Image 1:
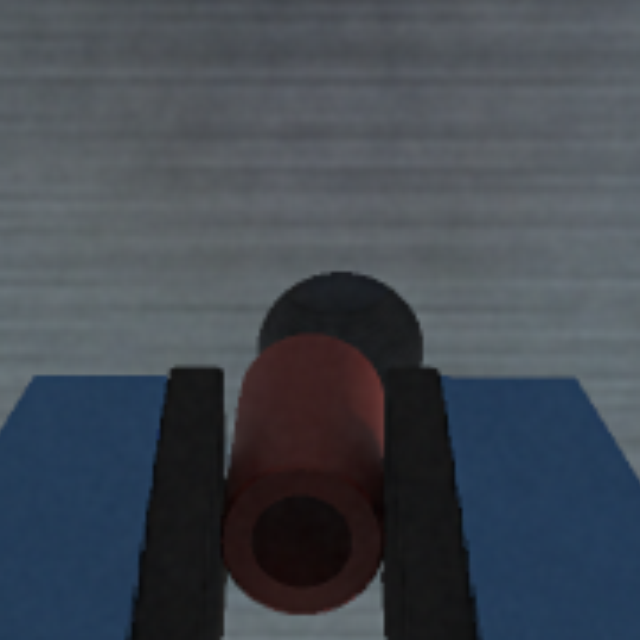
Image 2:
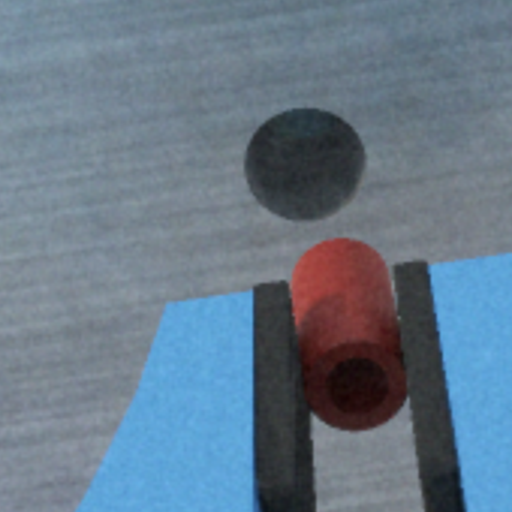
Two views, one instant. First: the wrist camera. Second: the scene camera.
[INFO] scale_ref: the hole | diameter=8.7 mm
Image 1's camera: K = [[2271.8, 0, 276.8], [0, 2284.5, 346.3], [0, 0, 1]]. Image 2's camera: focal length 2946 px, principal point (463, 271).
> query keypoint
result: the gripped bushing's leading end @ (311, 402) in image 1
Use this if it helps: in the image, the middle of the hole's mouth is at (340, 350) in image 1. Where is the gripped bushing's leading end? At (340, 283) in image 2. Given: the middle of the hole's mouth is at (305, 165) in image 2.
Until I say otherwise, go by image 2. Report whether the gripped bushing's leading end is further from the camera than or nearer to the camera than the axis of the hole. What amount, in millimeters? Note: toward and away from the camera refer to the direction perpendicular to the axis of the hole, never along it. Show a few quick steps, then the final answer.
Image 2: tip at (340, 283), hole at (305, 165)
Image 1: tip at (311, 402), hole at (340, 350)
Let g be the gap along the axis, d the offset away from image 2's camera, and s the offset to the right in image 2
s ≈ 1.8 mm
In image 2 it looks 8.0 mm out along the axis: 0.36 g + 0.93 d - 0.01 s = 8.0
In image 1 it looks 2.3 mm out along the axis: 0.37 g - 0.92 d - 0.11 s = 2.3
Solving: g = 14.4 mm, d = 3.1 mm
Answer: further, 3.1 mm

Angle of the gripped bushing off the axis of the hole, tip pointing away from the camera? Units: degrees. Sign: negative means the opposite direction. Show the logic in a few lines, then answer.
If it were straight, the gripped bushing would be seen about 24° from end-on
It's seen about 25° from end-on
Its back end leans 25 - 24 = 1° further from the camera, so its tip points nearer to the camera
Answer: -1
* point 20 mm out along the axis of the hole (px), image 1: (346, 520)
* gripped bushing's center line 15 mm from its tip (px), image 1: (301, 541)
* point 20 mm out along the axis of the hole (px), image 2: (312, 277)
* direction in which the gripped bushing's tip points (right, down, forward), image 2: [-0.10, -0.42, 0.90]
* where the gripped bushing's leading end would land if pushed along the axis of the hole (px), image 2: (333, 203)
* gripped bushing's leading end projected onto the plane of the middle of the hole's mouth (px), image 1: (310, 293)

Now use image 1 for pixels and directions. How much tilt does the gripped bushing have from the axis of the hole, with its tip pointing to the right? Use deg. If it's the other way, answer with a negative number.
2

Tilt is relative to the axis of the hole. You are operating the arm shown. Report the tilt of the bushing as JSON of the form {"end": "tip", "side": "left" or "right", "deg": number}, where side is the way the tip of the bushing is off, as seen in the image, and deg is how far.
{"end": "tip", "side": "right", "deg": 2}
